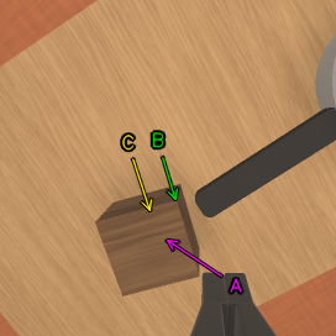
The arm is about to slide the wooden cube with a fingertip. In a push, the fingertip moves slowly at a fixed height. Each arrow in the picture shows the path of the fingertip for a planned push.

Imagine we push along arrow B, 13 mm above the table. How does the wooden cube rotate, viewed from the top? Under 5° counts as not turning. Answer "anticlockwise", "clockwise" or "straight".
clockwise
